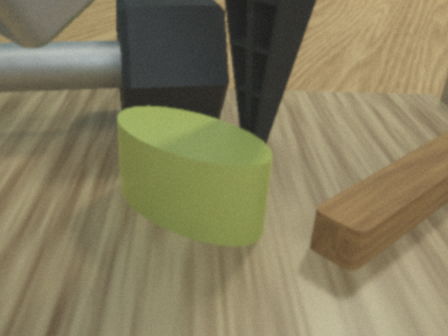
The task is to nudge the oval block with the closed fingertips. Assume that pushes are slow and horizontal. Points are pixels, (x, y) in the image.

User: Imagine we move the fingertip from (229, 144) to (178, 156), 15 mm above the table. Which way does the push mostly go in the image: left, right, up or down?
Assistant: left

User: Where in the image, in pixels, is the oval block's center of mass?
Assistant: (188, 171)

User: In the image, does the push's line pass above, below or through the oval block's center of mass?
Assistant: Above it

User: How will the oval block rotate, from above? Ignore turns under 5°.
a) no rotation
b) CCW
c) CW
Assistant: b
